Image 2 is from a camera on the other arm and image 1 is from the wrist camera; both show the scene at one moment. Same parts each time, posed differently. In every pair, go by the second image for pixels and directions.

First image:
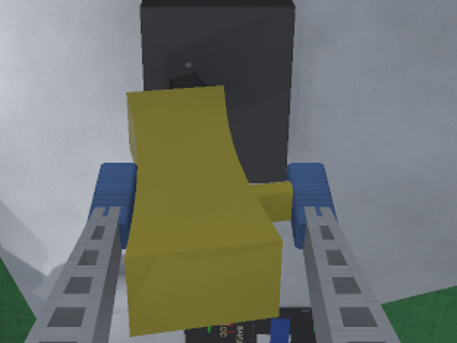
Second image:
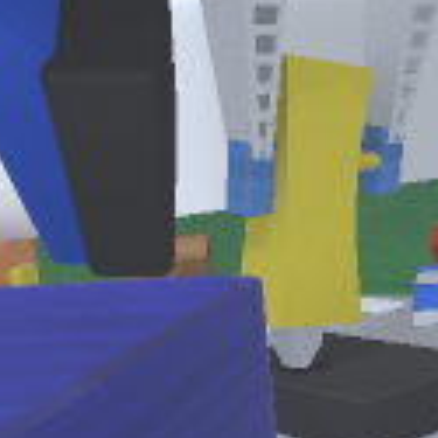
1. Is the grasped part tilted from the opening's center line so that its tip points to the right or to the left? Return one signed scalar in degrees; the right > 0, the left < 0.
-6
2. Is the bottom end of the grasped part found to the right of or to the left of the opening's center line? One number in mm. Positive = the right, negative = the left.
-3.1
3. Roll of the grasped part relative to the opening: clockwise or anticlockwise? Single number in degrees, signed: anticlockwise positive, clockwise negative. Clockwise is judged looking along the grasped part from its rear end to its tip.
0
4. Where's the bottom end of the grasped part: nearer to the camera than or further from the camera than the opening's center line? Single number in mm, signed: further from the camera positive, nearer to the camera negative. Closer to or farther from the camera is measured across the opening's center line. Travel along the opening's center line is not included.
-5.0

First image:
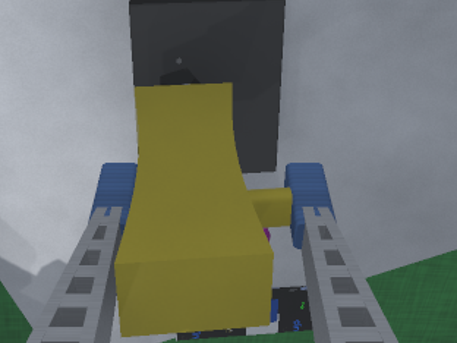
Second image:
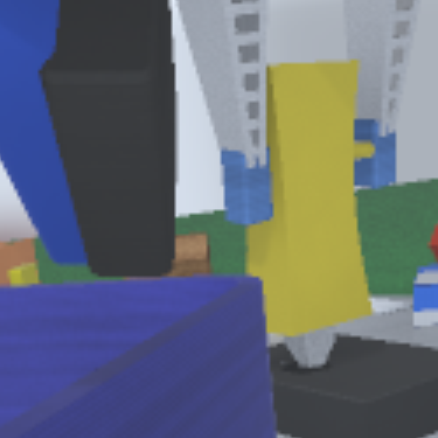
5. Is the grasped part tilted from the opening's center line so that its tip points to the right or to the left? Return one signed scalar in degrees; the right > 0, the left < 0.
0
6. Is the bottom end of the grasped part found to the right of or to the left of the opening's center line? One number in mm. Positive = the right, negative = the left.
1.7
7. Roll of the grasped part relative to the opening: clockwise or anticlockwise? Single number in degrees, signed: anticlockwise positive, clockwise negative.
0
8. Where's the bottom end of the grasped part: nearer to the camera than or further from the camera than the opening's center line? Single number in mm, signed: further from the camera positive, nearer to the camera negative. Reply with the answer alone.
-0.5

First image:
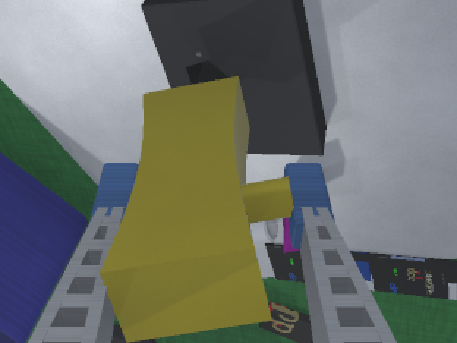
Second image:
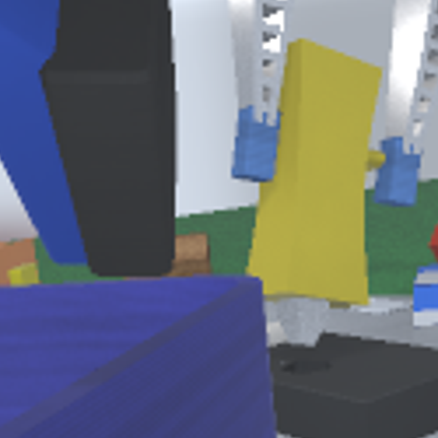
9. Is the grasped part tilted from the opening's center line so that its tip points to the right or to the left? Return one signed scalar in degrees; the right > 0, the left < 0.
-8
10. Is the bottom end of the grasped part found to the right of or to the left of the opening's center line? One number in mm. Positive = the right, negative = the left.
-0.6
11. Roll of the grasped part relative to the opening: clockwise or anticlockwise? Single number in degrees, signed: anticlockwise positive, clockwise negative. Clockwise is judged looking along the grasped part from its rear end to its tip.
-1
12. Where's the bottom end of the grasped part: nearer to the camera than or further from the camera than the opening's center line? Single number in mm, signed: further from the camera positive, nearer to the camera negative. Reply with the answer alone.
-1.5
